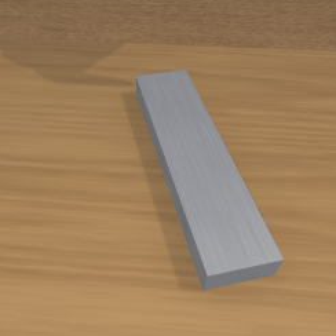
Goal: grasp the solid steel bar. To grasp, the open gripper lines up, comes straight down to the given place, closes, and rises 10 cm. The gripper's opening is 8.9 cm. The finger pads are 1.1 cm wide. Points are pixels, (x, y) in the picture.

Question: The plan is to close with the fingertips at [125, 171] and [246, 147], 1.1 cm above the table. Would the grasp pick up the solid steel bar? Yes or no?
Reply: Yes
